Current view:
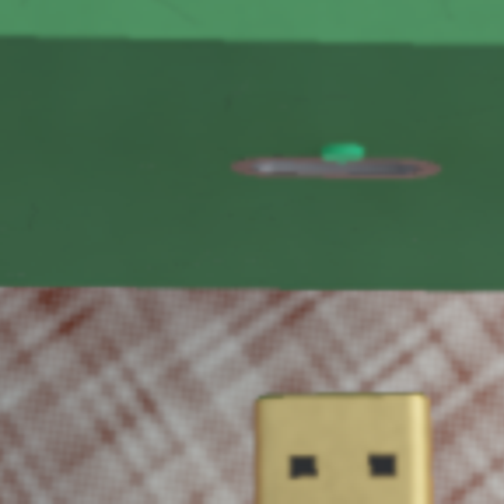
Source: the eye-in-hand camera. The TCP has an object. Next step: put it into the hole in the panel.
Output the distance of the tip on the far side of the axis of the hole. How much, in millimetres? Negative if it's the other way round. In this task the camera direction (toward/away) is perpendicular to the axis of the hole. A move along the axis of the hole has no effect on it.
-3

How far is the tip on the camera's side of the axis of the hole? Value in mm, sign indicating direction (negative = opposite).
3

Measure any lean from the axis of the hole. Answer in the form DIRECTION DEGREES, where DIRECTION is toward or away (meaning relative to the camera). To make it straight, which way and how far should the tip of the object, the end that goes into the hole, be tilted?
toward 2

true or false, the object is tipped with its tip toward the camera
false

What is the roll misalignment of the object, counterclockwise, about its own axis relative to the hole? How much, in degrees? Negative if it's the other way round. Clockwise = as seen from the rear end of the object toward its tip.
4

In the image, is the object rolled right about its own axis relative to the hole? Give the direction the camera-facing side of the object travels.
No

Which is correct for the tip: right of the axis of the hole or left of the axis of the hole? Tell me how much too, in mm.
0 mm

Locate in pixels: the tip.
(341, 395)

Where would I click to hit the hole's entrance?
(336, 167)

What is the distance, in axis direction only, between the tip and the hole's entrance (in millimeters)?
11 mm

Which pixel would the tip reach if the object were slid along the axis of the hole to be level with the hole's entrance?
(342, 154)
